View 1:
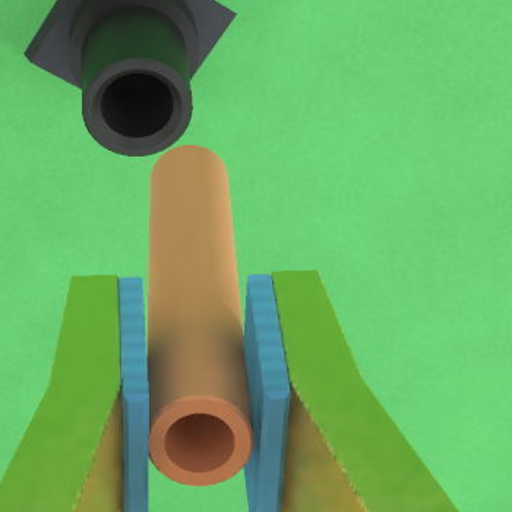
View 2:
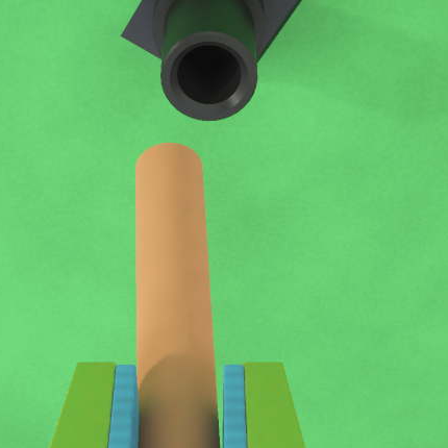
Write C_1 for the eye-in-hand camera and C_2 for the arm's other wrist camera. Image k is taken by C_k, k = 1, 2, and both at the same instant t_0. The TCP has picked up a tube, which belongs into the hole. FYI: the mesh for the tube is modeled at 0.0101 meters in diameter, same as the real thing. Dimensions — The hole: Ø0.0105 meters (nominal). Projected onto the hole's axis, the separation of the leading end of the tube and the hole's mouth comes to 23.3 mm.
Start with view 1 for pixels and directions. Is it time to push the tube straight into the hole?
No. Tilt the tube's rear end 9 degrees away from the camera, pivoting on its tip. Move the tube 6 mm left and 2 mm away from the camera. Then guide it straight in.
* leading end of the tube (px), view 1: (189, 181)
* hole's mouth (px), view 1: (137, 109)
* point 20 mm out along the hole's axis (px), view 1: (142, 183)
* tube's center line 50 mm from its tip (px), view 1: (196, 375)
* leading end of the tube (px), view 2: (169, 169)
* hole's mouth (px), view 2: (209, 78)
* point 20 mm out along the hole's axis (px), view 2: (209, 144)
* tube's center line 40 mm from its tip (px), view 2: (176, 382)
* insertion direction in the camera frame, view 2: [0.00, -0.71, 0.71]
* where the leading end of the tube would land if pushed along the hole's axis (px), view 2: (172, 91)
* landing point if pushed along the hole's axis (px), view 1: (179, 95)
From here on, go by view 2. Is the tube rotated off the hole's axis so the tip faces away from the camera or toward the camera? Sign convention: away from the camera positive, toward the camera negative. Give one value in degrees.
-9
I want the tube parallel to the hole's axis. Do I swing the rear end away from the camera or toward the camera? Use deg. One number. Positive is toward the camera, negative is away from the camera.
9
